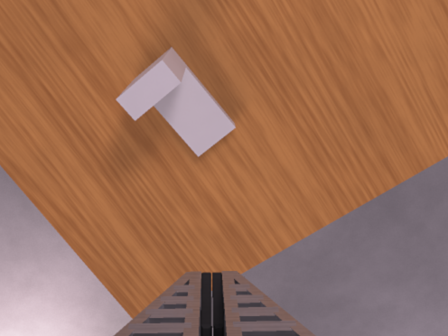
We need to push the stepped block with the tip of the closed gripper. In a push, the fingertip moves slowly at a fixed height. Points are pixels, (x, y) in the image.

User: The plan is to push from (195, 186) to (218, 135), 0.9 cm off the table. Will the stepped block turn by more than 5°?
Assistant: Yes.
